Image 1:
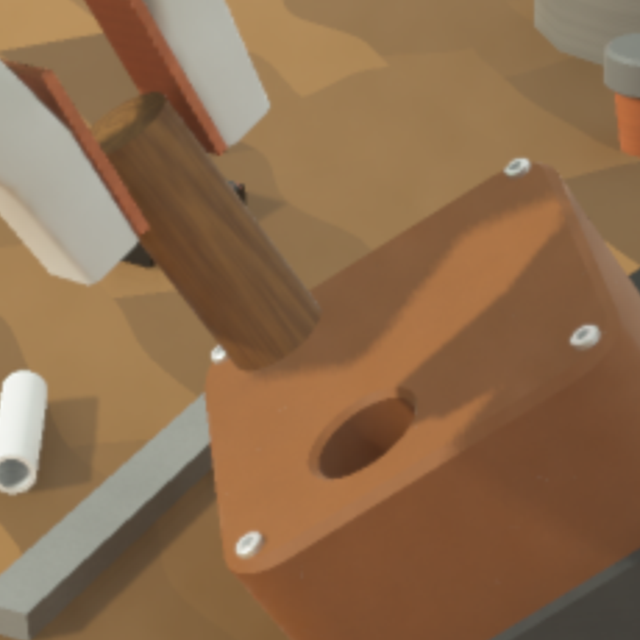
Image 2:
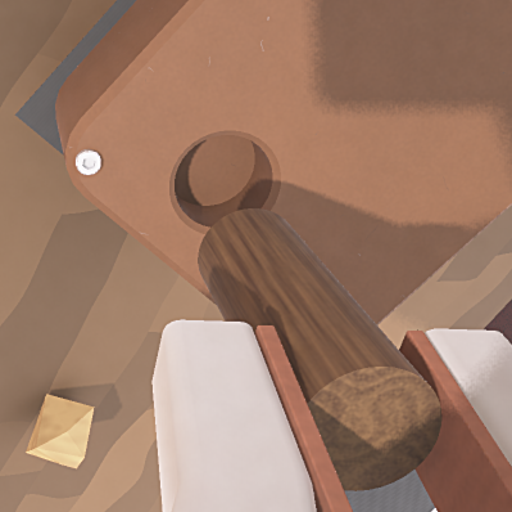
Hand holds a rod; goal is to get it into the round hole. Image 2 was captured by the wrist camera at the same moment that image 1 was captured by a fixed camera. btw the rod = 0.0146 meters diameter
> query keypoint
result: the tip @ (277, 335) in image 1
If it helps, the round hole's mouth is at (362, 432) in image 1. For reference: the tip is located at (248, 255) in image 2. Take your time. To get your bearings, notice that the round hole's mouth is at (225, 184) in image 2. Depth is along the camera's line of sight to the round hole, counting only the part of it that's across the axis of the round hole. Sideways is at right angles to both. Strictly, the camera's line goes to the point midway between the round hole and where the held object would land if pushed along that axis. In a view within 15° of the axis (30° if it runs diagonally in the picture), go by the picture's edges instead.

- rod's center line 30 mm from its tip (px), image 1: (155, 175)
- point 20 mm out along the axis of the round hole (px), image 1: (286, 336)
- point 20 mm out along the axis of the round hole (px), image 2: (260, 233)
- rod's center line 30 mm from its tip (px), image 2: (332, 378)
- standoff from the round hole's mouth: 22 mm
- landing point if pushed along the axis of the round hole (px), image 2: (210, 197)
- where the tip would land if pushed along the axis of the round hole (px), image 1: (363, 444)

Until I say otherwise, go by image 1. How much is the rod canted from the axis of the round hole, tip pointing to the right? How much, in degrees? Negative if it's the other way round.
-1

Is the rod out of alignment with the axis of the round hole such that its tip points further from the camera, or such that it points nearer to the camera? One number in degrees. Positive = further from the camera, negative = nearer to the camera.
0

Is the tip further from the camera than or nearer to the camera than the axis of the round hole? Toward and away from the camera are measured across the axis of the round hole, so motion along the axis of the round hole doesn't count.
nearer
